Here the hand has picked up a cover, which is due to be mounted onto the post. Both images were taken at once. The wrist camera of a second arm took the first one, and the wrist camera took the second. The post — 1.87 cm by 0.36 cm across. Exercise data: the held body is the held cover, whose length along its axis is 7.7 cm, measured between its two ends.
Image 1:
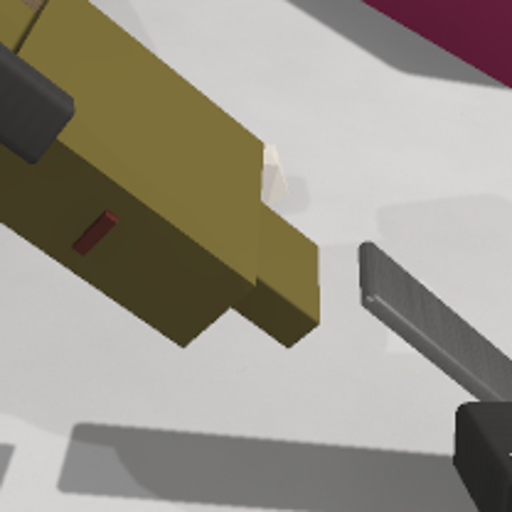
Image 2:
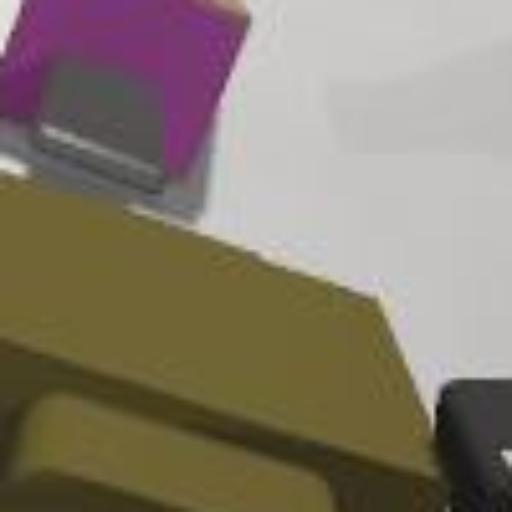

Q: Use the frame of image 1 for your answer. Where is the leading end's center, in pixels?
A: (304, 295)
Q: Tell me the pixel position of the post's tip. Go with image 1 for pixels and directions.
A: (363, 269)
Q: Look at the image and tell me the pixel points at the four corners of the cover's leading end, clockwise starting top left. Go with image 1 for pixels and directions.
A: (289, 271), (319, 245), (321, 324), (288, 350)
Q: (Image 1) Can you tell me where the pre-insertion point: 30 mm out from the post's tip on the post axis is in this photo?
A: (244, 171)
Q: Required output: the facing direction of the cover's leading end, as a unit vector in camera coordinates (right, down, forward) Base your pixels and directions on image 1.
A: [0.76, 0.56, 0.33]
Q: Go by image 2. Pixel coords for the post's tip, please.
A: (98, 161)
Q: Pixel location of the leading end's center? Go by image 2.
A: (162, 253)
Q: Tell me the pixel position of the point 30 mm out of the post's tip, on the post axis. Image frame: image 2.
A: (92, 223)
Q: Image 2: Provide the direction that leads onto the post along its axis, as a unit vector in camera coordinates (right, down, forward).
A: [-0.02, -0.23, 0.97]
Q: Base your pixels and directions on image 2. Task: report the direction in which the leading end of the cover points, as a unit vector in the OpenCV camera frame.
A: [0.00, -0.26, 0.97]
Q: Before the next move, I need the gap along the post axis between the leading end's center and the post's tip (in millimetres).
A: 9.2 mm
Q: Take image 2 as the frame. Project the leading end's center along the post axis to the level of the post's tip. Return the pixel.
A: (161, 233)
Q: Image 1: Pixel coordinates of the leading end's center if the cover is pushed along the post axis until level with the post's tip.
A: (341, 324)
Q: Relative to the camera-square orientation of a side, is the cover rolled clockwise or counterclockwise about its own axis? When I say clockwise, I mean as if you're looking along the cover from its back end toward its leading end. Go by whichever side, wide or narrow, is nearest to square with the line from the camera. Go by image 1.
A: Clockwise
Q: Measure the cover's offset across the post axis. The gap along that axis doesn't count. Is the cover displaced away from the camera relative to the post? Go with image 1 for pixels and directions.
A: No
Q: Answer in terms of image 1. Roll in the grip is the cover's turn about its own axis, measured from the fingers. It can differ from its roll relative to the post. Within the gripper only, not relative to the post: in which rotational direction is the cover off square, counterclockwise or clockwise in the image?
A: Clockwise
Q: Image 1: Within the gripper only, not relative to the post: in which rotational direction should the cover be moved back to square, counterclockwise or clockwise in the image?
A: Counterclockwise
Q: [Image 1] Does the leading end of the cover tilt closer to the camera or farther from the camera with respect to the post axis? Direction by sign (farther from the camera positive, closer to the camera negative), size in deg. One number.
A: -1
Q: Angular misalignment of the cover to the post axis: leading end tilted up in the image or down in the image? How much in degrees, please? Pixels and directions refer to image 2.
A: Up, 1 degree
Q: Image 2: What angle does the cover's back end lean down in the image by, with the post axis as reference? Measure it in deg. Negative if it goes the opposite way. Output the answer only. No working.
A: 1
